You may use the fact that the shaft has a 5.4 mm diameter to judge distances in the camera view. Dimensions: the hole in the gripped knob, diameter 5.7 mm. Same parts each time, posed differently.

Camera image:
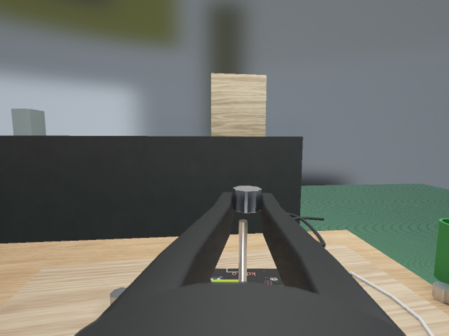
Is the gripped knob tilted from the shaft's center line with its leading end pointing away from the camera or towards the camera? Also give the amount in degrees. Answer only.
Away, 0.1°

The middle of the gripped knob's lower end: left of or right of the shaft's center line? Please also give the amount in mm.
Right, 2 mm

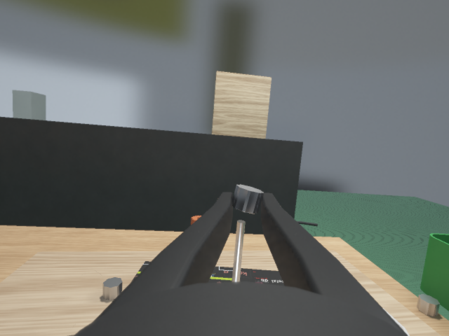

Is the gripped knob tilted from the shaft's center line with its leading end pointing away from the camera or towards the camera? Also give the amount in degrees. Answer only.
Towards, 2.8°

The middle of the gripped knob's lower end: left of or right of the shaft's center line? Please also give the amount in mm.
Right, 1 mm

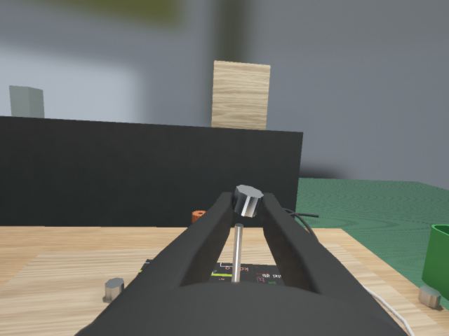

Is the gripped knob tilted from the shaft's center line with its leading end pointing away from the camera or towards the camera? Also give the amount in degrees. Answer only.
Away, 6.2°

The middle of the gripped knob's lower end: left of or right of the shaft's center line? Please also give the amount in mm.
Right, 2 mm

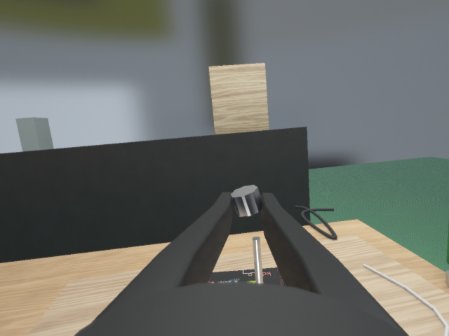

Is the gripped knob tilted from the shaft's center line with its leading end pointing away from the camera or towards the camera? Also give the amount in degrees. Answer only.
Away, 4.8°

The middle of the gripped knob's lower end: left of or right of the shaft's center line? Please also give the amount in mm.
Left, 2 mm

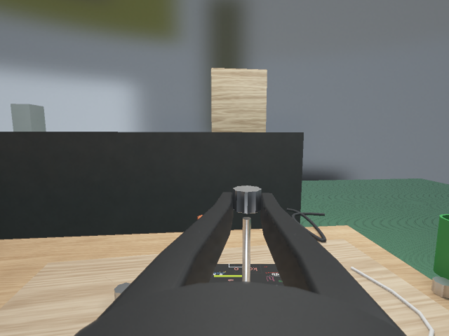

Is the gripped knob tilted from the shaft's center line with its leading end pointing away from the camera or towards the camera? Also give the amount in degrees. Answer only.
0.0°

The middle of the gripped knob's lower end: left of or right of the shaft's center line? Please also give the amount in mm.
0 mm

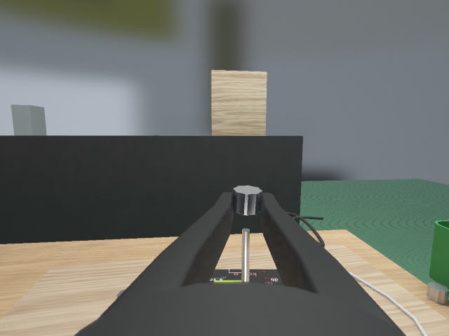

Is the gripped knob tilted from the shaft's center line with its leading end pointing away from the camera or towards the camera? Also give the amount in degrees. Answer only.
Away, 4.8°

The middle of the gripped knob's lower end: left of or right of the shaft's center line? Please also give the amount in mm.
0 mm

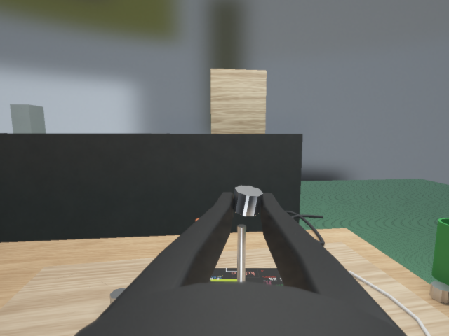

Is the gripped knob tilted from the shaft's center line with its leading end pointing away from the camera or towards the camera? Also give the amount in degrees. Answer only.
Away, 7.5°

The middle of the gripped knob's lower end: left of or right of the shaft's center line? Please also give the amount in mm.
Right, 2 mm

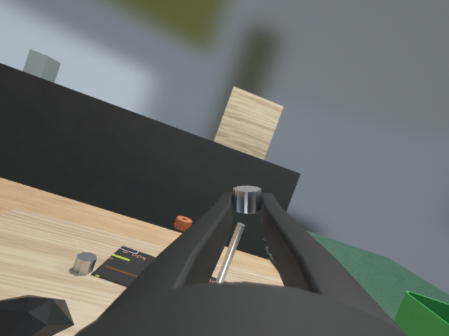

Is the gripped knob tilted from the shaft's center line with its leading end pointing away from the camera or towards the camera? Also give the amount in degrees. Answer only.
Away, 8.0°
